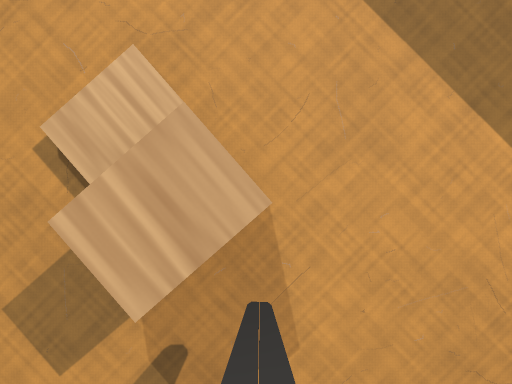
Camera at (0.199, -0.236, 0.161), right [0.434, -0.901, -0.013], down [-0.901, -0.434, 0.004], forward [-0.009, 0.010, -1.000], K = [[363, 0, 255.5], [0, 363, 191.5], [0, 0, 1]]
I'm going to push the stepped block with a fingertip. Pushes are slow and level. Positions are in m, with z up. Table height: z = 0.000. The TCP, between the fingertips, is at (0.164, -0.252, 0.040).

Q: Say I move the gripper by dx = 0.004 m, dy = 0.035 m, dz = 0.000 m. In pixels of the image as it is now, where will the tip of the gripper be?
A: (170, 250)

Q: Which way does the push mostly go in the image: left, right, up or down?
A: left

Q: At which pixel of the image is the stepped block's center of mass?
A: (170, 190)

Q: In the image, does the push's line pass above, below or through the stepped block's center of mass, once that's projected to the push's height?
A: Below it

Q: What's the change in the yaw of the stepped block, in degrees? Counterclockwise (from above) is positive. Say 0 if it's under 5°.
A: -11

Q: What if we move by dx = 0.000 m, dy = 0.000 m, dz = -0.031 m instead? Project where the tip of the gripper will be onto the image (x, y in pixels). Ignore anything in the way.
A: (259, 282)
